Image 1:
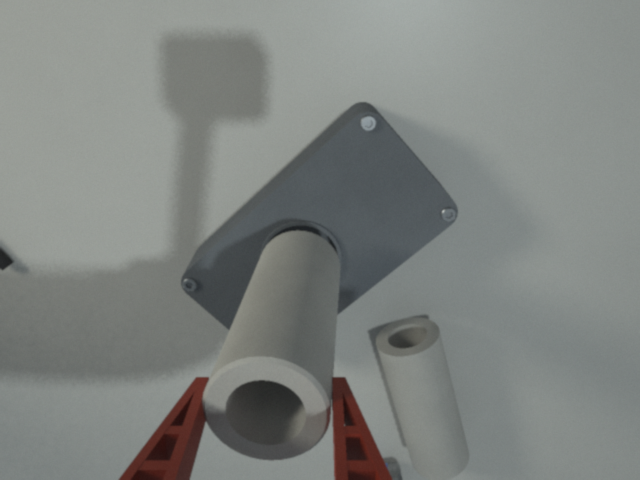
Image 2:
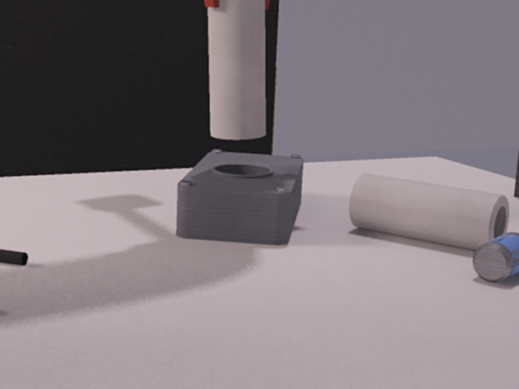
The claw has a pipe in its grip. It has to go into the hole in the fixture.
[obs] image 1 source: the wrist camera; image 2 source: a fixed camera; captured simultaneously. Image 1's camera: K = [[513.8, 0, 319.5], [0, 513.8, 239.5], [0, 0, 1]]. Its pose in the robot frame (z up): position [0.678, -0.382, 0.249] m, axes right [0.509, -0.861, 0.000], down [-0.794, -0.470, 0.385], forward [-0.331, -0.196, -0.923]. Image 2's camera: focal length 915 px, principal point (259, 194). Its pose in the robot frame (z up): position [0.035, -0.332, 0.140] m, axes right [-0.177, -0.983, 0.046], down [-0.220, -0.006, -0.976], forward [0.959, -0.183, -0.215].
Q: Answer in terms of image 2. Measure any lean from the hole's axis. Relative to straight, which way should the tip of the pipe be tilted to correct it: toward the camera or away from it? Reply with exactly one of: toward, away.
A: toward
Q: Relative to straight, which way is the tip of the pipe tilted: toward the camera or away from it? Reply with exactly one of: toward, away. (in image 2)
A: away
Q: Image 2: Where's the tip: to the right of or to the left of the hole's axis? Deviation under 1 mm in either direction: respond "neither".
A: left
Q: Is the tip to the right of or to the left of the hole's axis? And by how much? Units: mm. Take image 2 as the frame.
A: 3.8 mm left
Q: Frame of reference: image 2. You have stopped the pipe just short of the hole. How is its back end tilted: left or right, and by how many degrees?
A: Left, 3°
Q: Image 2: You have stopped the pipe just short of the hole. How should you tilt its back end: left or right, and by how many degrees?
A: Right, 3°
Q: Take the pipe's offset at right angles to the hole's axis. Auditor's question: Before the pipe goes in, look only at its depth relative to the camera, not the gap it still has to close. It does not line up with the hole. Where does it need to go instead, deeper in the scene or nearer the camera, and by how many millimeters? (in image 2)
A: Nearer the camera, 4.7 mm
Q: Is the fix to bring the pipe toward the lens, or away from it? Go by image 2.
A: Toward the lens, 4.7 mm.
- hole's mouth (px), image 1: (301, 260)
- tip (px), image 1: (299, 268)
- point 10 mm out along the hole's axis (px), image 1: (300, 269)
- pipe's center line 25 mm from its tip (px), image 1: (293, 297)
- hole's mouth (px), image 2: (242, 169)
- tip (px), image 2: (238, 134)
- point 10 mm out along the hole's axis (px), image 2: (243, 153)
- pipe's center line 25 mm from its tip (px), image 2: (237, 94)
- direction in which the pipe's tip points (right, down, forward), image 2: [0.01, 0.97, 0.25]
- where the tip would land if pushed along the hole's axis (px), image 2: (236, 167)
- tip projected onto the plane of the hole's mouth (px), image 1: (301, 248)
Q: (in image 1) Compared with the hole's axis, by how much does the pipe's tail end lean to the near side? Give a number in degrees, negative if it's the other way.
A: 0
